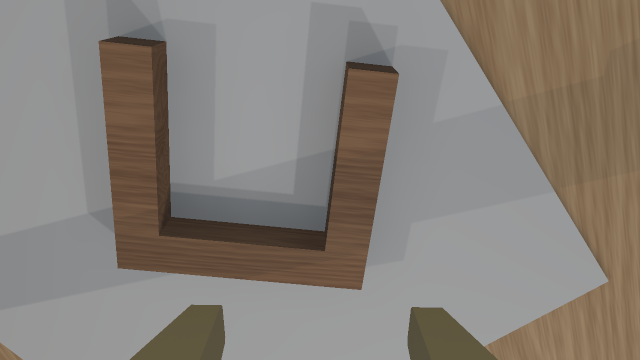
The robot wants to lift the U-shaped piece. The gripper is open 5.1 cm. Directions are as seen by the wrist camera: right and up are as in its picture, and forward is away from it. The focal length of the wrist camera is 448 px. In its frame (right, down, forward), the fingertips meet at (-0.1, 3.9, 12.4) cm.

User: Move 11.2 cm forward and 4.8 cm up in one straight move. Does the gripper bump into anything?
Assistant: Yes.
